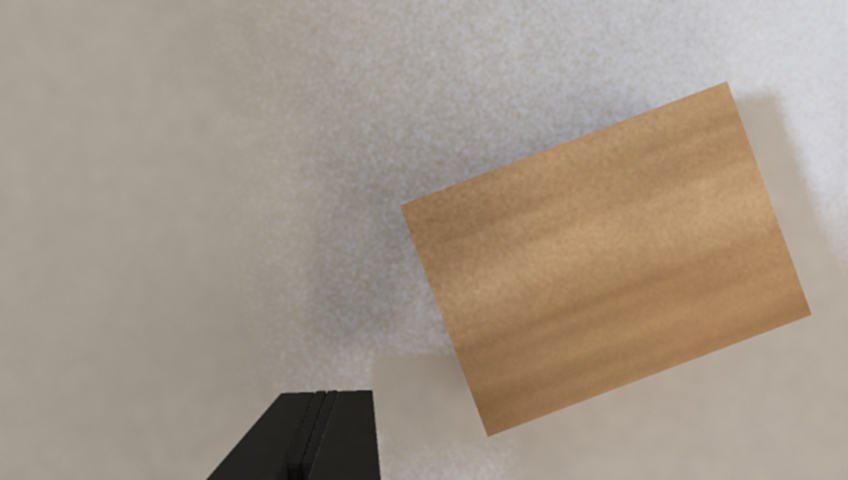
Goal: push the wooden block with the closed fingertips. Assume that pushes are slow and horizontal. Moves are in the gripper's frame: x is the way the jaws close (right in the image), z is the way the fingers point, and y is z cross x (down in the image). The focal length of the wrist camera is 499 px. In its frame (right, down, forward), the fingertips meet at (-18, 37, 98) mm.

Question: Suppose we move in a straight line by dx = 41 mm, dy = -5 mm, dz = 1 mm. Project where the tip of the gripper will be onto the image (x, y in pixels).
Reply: (537, 393)

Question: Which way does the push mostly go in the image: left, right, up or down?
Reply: right

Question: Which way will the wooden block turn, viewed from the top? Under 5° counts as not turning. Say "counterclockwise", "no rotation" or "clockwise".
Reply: counterclockwise

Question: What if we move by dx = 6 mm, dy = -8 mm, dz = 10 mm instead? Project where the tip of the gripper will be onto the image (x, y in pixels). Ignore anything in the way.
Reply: (365, 366)
